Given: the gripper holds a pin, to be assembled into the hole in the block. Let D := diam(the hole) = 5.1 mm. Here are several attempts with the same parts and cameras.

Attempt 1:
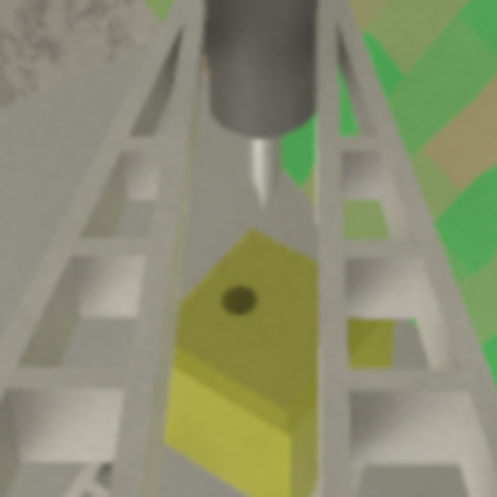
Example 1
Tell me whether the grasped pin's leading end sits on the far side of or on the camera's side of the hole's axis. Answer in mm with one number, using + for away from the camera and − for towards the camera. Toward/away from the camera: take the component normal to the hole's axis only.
-3.6
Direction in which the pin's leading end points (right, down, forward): [0.01, 0.84, 0.55]
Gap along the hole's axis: 21.5 mm

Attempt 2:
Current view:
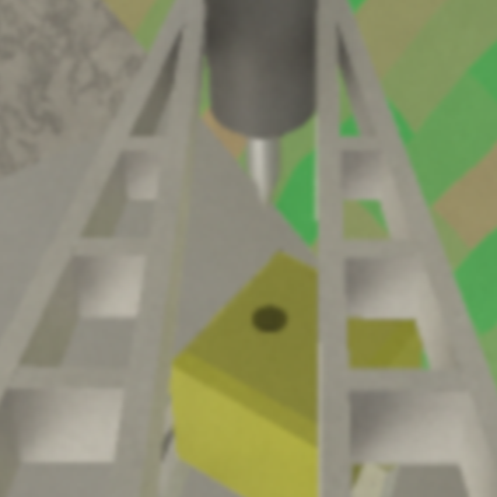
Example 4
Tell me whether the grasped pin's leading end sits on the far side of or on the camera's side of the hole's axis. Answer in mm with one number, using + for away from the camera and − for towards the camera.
-3.4
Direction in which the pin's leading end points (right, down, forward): [0.01, 0.82, 0.57]
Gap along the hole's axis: 24.2 mm

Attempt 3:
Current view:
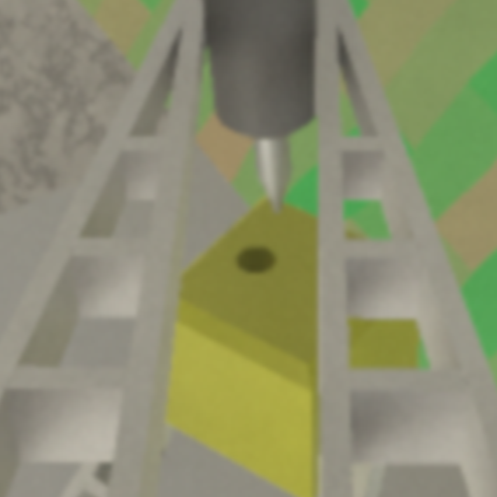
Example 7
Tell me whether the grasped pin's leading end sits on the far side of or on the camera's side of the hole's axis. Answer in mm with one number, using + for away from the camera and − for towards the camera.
0.2
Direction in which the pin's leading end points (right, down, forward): [0.06, 0.85, 0.53]
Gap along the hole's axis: 7.6 mm

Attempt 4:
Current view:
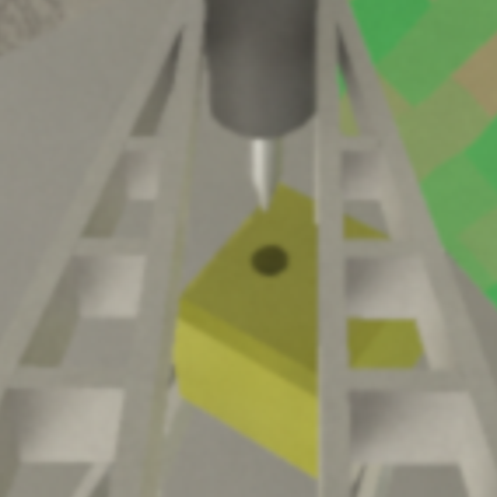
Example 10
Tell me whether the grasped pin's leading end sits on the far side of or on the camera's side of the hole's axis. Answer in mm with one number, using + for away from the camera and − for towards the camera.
-1.2
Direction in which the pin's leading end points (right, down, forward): [0.01, 0.84, 0.55]
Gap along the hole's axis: 11.7 mm

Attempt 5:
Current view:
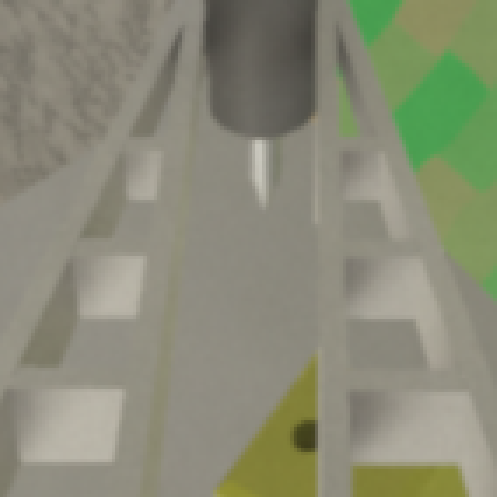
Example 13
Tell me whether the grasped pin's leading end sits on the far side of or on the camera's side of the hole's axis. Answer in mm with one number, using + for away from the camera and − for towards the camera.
7.5
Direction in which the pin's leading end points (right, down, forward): [0.01, 0.84, 0.55]
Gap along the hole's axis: 38.3 mm

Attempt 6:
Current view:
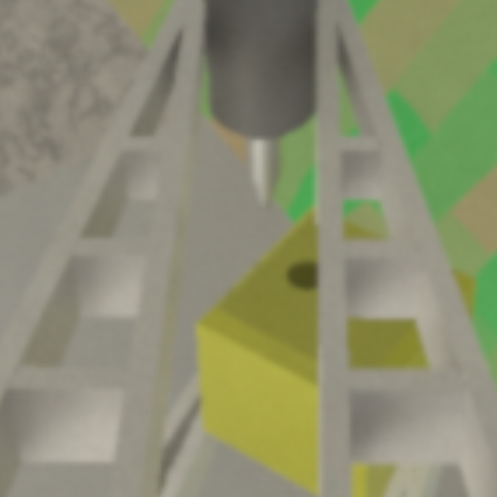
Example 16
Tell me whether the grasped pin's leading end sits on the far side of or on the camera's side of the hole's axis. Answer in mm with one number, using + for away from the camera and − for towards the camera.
3.5
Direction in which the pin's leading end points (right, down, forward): [0.01, 0.84, 0.55]
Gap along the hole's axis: 7.9 mm

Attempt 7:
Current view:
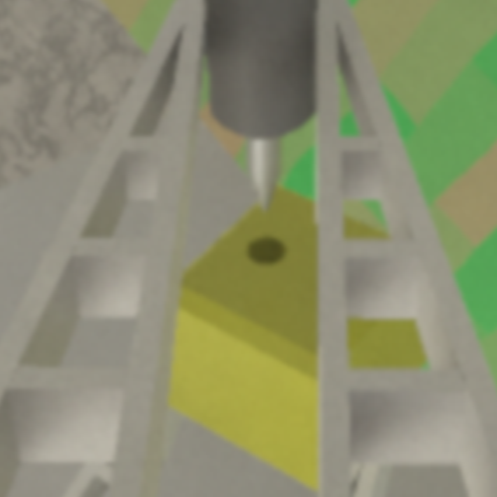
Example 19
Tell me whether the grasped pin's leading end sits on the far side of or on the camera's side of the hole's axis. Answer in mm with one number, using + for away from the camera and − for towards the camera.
0.0
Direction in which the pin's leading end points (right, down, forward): [0.01, 0.84, 0.55]
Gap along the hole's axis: 7.0 mm

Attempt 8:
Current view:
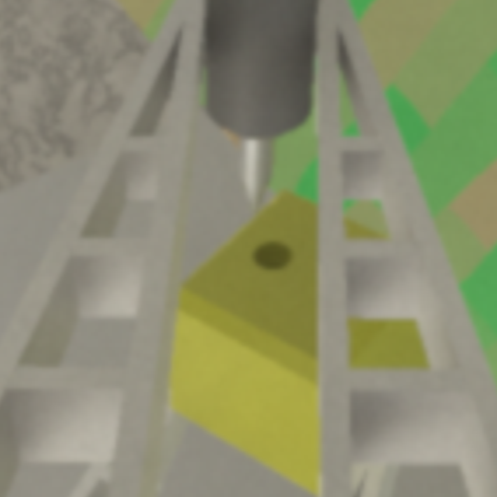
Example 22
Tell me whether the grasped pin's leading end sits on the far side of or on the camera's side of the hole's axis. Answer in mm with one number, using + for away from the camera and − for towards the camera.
0.2
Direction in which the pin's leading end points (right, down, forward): [-0.04, 0.85, 0.53]
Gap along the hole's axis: 7.3 mm
